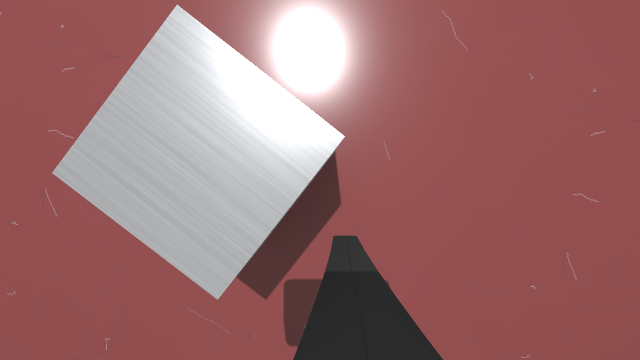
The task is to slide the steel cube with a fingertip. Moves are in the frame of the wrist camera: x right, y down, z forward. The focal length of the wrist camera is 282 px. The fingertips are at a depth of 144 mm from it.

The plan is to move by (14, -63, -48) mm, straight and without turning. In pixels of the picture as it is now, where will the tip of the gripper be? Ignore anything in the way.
(397, 82)

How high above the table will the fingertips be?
54 mm

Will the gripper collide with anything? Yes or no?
No

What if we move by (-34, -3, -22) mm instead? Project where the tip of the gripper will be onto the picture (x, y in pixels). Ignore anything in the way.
(270, 241)

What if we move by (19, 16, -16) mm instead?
(390, 282)
